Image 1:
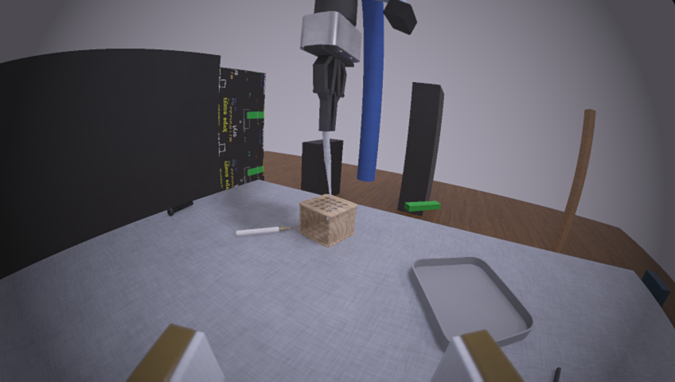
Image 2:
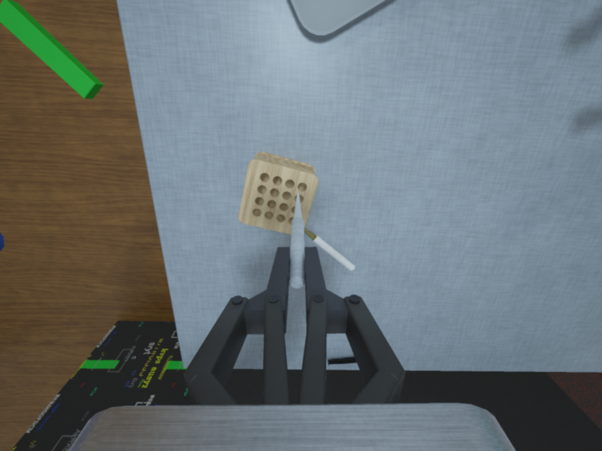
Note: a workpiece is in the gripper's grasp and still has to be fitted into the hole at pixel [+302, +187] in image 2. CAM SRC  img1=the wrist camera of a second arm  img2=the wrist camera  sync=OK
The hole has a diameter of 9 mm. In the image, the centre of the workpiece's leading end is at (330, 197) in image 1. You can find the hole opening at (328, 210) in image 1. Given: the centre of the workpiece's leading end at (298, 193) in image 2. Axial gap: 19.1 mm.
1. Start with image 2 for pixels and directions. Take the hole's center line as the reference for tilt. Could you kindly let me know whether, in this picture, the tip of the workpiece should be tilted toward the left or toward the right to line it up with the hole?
The tip should be tilted toward the left.
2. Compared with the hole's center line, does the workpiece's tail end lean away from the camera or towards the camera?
away
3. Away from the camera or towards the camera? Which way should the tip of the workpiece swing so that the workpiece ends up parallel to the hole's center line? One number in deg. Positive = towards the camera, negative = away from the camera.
-9
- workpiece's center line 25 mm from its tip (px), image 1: (329, 179)
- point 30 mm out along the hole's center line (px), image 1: (329, 190)
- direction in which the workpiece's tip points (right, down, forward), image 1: [0.07, 0.97, 0.25]
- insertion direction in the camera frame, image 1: [-0.06, 0.94, 0.33]
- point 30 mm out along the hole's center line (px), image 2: (303, 196)
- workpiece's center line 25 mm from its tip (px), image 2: (297, 207)
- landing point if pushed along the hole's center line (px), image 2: (297, 187)
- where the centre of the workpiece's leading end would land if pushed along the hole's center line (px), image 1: (329, 209)
